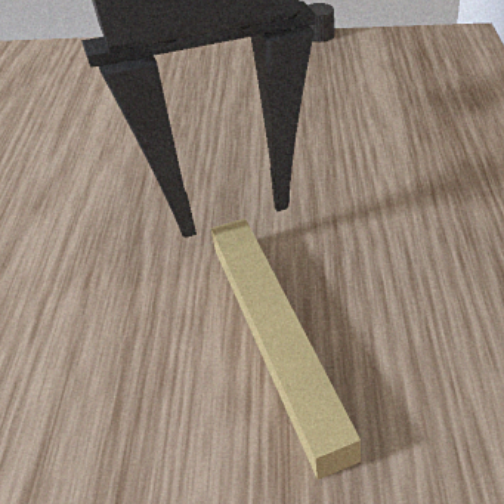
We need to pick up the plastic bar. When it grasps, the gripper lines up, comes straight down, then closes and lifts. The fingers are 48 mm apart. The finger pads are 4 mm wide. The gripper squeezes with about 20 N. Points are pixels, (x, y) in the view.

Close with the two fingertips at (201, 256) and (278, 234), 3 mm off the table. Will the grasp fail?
No
